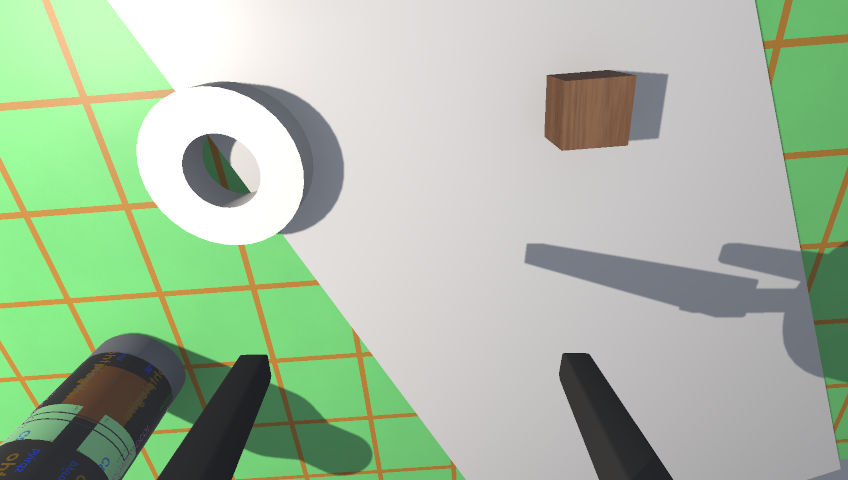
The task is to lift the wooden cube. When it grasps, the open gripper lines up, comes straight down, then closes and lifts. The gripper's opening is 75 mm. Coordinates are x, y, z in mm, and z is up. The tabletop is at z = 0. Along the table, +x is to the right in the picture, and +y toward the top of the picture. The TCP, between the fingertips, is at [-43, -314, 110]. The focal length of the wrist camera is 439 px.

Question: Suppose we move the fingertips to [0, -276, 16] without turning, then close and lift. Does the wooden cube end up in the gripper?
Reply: No.

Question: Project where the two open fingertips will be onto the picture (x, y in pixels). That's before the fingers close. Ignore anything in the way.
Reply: [428, 138] and [607, 139]

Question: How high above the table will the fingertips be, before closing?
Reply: 16 mm

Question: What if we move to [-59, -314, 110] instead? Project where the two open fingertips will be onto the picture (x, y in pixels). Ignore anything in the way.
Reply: [206, 365] and [498, 363]

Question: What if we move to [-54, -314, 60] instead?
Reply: [279, 271] and [488, 271]

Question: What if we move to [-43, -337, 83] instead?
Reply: [304, 365] and [527, 364]

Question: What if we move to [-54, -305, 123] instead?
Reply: [195, 375] and [533, 373]
